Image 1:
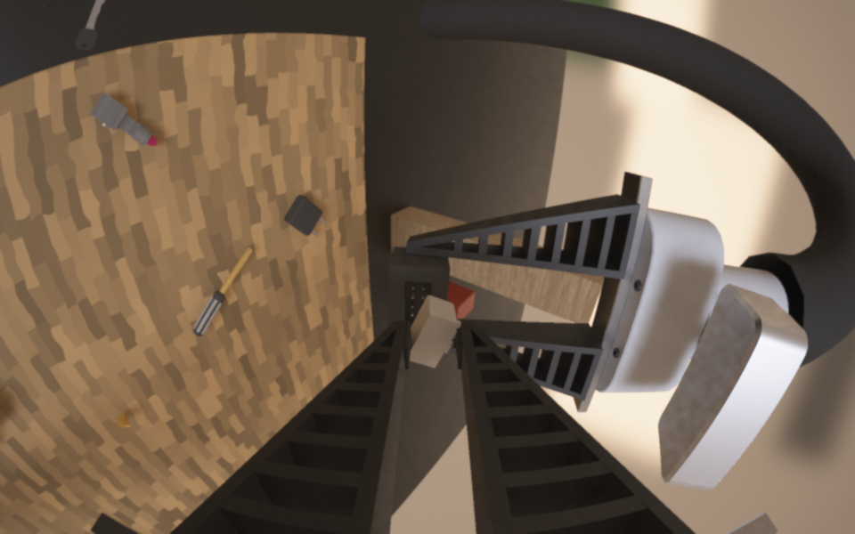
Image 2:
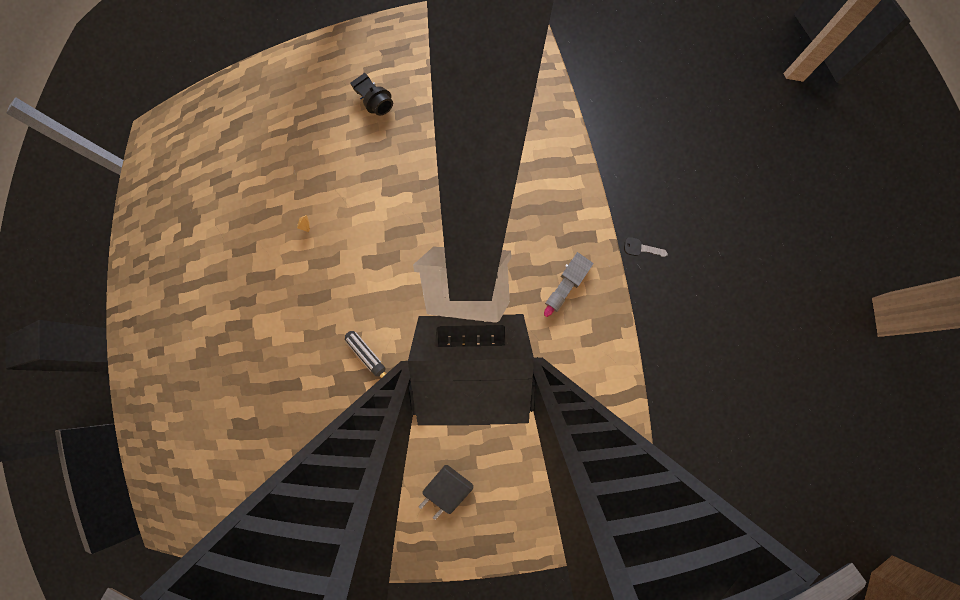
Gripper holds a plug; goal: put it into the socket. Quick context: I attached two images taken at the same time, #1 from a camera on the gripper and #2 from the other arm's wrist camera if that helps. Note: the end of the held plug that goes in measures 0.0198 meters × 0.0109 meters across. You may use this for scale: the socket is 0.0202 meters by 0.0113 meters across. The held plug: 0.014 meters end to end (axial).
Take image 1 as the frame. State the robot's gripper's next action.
Swing the plug's rear end 3 degrees left and 4 degrees towards the camera, pivoting on its leading end. Turn it 21 degrees counterclockwise, as seen from its rear end. Shift the plug 5 mm left and 1 mm towards the camera. Then push it straight in.
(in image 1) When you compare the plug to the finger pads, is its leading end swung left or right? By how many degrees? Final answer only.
Left, 4 degrees
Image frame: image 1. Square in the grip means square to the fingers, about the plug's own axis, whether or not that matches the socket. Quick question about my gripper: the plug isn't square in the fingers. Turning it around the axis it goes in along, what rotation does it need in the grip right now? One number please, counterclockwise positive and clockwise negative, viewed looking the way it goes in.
25°
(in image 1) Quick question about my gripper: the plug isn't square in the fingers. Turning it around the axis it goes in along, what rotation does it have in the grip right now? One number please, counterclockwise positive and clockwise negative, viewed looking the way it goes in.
-25°
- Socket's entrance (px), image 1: [417, 304]
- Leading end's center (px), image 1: [430, 319]
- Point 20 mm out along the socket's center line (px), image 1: [416, 329]
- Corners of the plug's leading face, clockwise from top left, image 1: [427, 294], [454, 303], [432, 342], [407, 334]
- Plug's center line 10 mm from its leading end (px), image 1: [431, 335]
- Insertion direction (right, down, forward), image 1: [-0.03, -0.38, 0.92]
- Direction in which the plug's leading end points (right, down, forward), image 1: [-0.08, -0.45, 0.89]
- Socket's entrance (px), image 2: [470, 335]
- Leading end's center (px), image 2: [468, 308]
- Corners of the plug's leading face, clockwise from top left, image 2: [442, 294], [510, 301], [498, 323], [425, 314]
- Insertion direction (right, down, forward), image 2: [0.00, 0.89, 0.46]
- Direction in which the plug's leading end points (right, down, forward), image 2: [0.07, 0.86, 0.51]
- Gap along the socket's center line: 11 mm
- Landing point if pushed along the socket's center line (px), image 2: [469, 345]
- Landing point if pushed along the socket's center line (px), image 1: [429, 305]
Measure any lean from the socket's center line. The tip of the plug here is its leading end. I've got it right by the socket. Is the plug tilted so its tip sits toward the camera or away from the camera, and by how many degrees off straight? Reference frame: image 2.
Tip away from the camera, 3°
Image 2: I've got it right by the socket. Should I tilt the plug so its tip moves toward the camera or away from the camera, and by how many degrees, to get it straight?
Tip toward the camera, 3°
